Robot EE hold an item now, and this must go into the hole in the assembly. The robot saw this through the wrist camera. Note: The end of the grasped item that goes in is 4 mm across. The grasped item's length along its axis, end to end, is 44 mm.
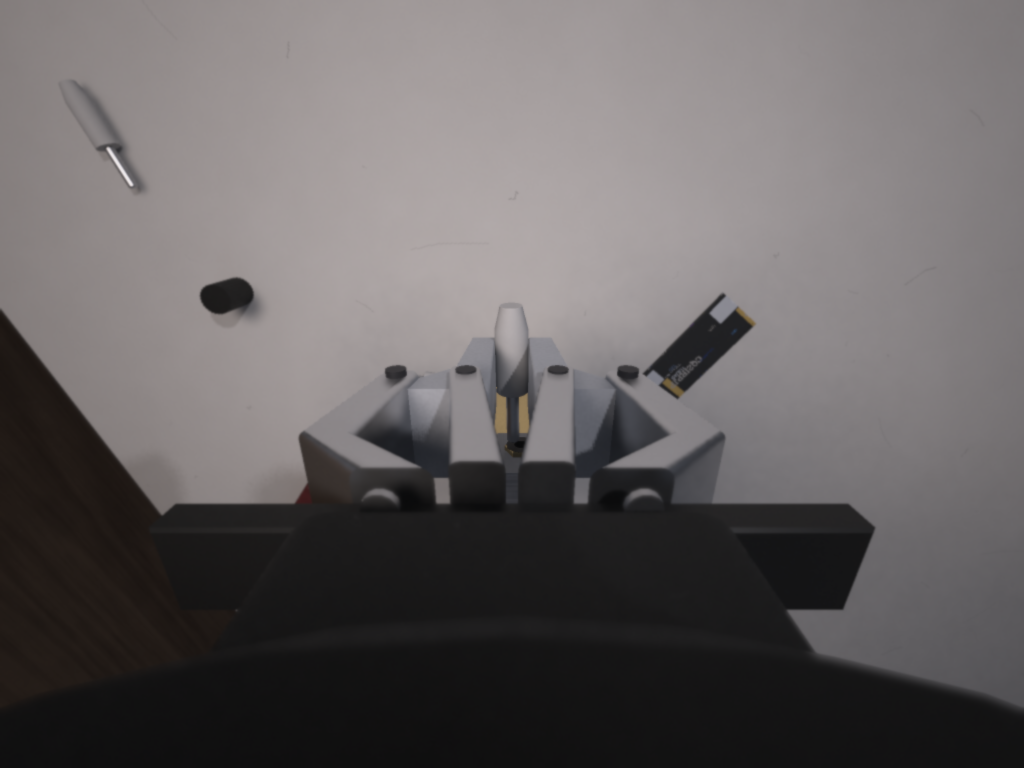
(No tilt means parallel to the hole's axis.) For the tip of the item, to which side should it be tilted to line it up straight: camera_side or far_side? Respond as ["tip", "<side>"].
["tip", "camera_side"]

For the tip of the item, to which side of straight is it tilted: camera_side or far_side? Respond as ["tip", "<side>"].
["tip", "far_side"]
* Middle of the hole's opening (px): (521, 444)
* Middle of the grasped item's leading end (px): (513, 440)
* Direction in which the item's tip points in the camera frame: [0.02, 0.90, 0.43]
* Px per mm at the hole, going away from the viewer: 1.6
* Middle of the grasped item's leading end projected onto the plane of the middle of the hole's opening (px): (513, 445)
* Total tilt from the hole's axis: 2.3 degrees
